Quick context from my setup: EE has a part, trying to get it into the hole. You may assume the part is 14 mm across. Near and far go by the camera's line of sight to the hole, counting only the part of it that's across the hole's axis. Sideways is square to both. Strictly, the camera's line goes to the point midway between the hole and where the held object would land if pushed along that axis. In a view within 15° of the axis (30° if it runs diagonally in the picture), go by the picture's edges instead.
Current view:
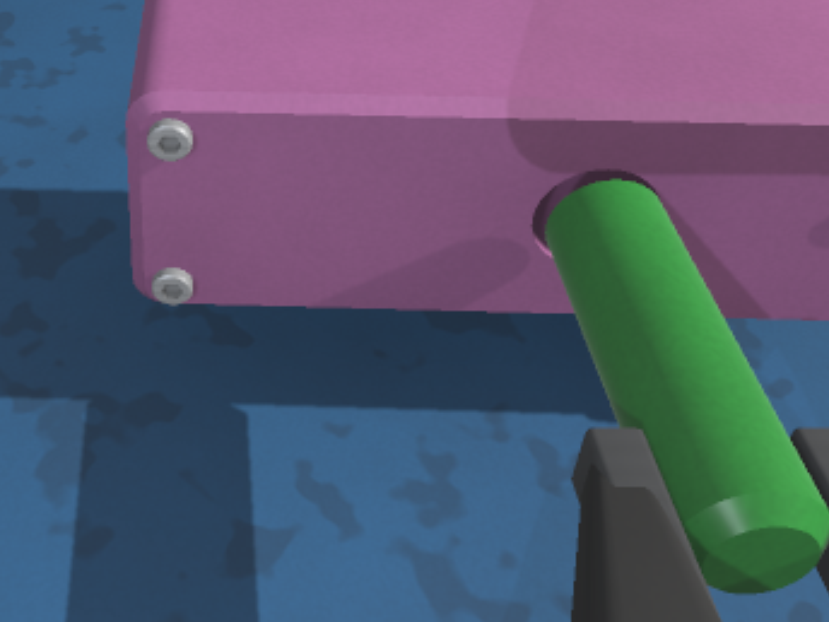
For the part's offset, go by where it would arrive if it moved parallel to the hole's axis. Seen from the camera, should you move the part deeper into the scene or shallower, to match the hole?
Deeper
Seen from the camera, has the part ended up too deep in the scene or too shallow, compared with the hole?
Too shallow
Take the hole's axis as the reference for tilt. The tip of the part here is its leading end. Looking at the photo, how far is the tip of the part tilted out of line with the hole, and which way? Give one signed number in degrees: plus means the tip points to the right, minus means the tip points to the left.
-2°
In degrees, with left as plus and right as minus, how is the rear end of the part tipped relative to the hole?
-2°
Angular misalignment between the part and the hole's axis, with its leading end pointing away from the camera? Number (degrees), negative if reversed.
-1
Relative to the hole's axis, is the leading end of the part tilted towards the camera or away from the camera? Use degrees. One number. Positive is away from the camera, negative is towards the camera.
-1
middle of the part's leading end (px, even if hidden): (598, 214)
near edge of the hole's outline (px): (577, 174)
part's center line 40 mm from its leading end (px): (732, 500)
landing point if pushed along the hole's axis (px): (595, 207)
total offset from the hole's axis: 2.0 mm
